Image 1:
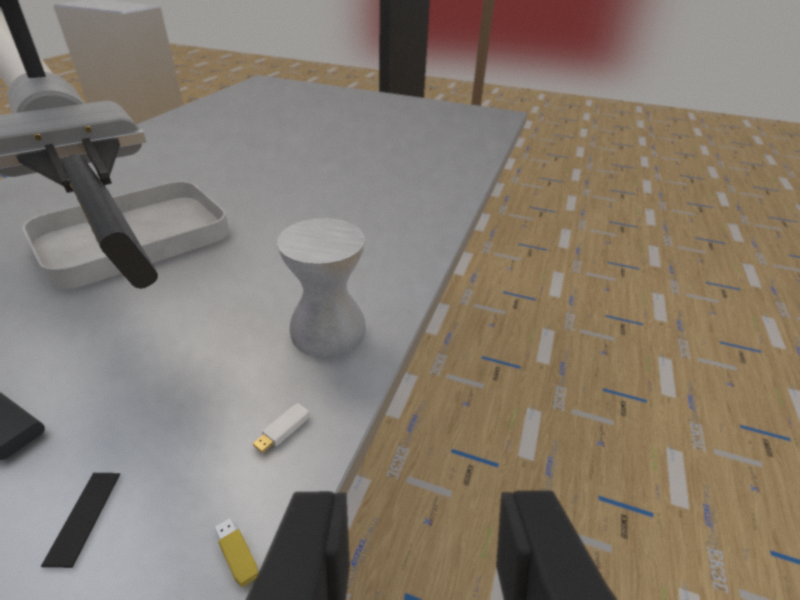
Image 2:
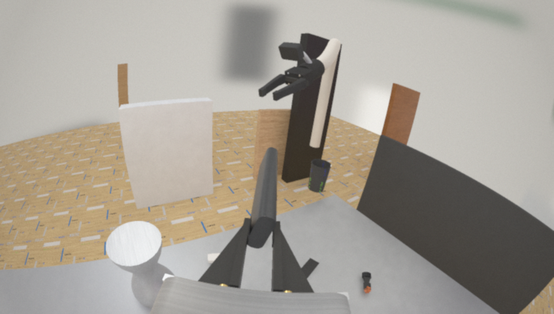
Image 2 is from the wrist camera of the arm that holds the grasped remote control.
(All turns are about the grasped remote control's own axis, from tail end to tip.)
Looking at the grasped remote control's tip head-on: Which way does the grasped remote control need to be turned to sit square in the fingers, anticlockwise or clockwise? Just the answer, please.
clockwise

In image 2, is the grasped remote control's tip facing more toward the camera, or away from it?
away

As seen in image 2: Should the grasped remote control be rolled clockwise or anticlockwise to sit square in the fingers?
anticlockwise
